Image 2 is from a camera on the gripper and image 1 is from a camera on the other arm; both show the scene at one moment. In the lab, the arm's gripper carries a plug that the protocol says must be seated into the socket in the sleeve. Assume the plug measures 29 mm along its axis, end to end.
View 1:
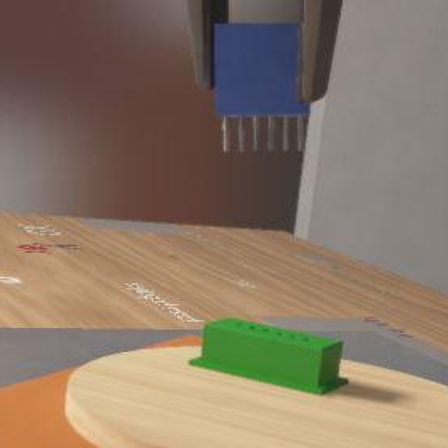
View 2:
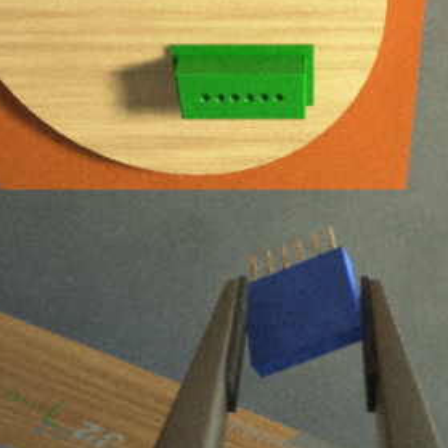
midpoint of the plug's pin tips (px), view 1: (264, 150)
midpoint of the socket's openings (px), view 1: (273, 332)
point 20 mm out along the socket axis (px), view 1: (284, 247)
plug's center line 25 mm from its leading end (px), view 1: (262, 41)
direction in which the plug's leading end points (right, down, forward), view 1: [0.01, 0.98, 0.17]
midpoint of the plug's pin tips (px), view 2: (290, 243)
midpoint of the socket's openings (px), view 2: (241, 97)
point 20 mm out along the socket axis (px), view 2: (235, 149)
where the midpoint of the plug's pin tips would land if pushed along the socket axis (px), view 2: (294, 129)
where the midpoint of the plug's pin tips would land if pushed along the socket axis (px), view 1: (244, 317)

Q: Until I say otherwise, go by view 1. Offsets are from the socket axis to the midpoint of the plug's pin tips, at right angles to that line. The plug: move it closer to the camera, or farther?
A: Closer

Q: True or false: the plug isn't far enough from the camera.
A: False

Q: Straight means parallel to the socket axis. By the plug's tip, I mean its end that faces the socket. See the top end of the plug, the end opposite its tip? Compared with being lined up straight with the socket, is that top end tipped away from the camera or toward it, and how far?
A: Away from the camera, 4 degrees.

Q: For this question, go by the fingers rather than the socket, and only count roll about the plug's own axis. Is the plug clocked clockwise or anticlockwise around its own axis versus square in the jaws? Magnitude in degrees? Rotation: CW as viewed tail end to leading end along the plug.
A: anticlockwise, 22°

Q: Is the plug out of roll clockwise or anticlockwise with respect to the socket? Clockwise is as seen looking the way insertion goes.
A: anticlockwise

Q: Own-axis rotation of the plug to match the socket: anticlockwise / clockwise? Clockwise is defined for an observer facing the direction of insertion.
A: clockwise

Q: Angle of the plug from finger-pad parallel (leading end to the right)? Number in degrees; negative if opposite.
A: 9

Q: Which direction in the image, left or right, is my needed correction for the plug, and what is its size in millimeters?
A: Right, 7.4 mm

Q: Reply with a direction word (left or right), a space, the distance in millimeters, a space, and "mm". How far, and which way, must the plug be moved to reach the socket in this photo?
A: right 7.4 mm
